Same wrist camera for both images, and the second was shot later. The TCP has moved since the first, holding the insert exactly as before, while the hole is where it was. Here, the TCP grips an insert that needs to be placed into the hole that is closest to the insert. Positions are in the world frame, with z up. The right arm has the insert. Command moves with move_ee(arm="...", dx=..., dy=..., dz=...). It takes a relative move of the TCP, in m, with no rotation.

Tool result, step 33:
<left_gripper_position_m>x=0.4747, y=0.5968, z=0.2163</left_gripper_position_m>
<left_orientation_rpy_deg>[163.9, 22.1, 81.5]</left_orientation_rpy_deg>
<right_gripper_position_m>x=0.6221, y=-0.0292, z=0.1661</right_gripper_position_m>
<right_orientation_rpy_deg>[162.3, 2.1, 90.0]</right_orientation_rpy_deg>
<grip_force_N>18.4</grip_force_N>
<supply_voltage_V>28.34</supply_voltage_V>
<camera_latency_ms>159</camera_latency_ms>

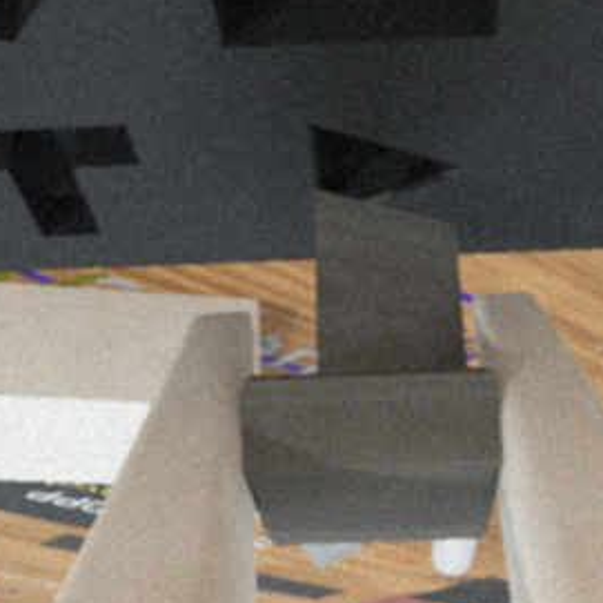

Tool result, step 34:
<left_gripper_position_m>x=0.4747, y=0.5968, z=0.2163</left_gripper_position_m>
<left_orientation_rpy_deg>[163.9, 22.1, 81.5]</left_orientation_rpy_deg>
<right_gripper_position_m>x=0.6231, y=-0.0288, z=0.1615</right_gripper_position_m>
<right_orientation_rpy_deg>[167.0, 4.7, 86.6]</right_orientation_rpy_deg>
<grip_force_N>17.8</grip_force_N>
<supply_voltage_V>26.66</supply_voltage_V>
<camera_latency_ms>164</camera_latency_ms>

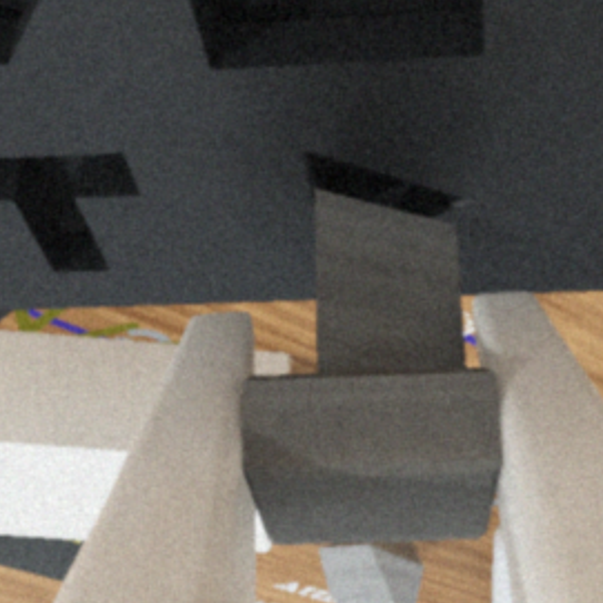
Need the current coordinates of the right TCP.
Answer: x=0.6231, y=-0.0288, z=0.1615

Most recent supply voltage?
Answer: 26.66 V

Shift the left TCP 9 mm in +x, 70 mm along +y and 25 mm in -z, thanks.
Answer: move_ee(arm="left", dx=0.0090, dy=0.0700, dz=-0.0250)
